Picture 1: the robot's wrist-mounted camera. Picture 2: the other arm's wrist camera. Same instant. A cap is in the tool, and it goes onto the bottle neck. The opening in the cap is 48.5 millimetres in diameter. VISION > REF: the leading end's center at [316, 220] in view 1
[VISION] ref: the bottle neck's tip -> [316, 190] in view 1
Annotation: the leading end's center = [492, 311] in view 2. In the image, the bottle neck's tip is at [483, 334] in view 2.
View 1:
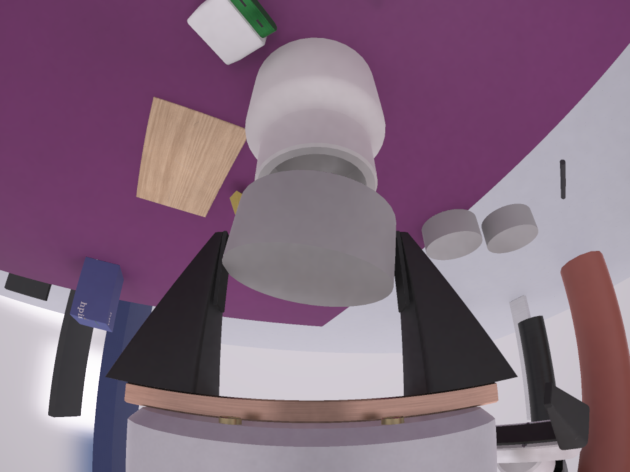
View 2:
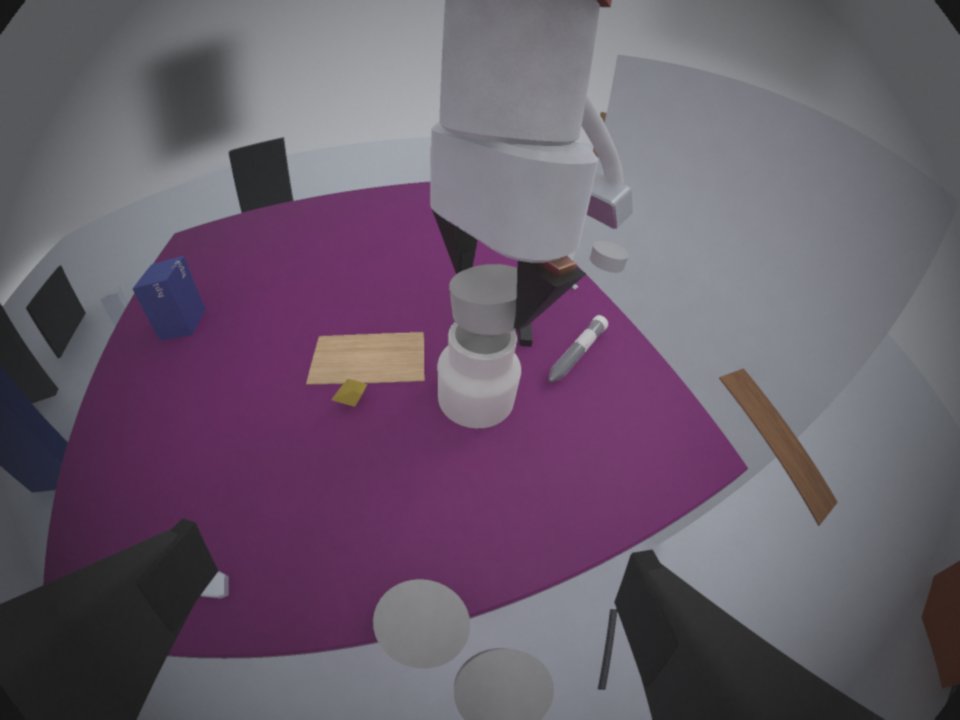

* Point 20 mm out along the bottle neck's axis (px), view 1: [316, 235]
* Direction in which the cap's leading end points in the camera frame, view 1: [0.15, -0.87, 0.47]
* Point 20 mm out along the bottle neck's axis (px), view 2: [485, 311]
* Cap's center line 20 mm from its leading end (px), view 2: [490, 284]
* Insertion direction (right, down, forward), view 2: [-0.07, 0.69, 0.72]
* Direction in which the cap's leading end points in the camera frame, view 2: [0.06, 0.76, 0.65]
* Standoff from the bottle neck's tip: 1.8 cm
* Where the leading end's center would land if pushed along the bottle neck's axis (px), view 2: [489, 331]
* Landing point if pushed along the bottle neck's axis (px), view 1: [316, 179]
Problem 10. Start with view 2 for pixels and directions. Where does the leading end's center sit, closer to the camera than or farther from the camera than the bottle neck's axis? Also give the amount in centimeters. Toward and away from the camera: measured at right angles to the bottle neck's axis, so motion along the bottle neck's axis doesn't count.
Farther, 0.4 cm
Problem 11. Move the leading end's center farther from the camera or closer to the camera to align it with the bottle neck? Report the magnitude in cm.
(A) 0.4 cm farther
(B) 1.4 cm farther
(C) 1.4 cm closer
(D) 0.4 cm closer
D
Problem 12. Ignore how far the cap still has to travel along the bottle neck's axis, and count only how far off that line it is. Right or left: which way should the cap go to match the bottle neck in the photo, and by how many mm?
Left, 4 mm
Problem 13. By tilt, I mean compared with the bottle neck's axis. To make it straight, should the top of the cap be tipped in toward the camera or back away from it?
It should be tipped 4.3 degrees in toward the camera.
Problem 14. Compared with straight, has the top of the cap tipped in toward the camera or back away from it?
It has tipped 4.3 degrees back away from the camera.
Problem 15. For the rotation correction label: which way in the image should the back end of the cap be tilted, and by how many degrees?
Right, 8.1°
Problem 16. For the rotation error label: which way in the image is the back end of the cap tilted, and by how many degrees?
Left, 8.1°
